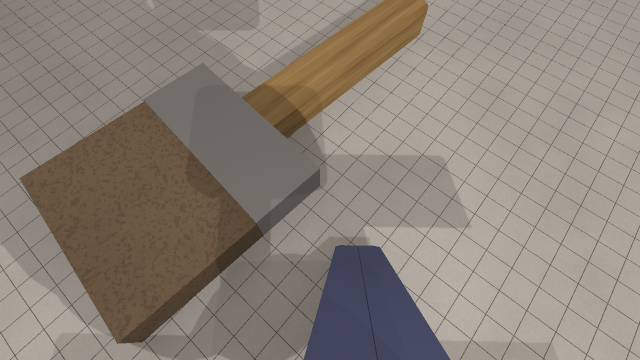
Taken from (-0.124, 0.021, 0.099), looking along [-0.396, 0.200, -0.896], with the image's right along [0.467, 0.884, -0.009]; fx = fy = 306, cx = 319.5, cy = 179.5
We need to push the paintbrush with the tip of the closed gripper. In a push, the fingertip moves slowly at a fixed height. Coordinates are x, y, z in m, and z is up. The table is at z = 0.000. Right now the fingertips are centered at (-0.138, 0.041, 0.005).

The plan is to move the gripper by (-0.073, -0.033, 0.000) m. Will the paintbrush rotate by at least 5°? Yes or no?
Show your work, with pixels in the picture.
The push goes from (356, 251) to (181, 121).
In the picture, it goes mostly left.
The center of mass is at (239, 136).
The push's line passes below the center of mass.
Pushing left, below the center of mass, turns it clockwise.
Answer: Yes
